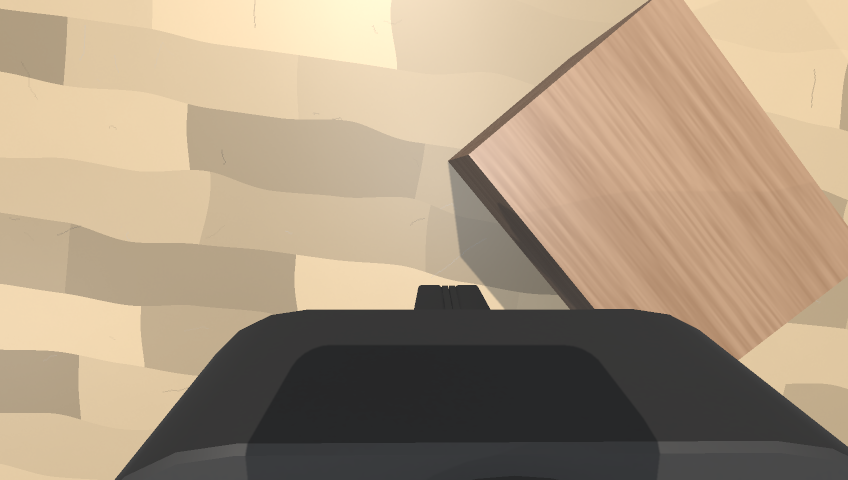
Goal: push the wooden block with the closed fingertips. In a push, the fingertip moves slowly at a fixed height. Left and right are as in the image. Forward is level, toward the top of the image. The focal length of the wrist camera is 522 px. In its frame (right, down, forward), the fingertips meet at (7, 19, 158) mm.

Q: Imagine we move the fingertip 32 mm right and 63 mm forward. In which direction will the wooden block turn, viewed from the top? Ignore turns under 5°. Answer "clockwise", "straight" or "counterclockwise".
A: clockwise

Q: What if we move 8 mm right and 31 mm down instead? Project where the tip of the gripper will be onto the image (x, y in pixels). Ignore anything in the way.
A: (464, 281)
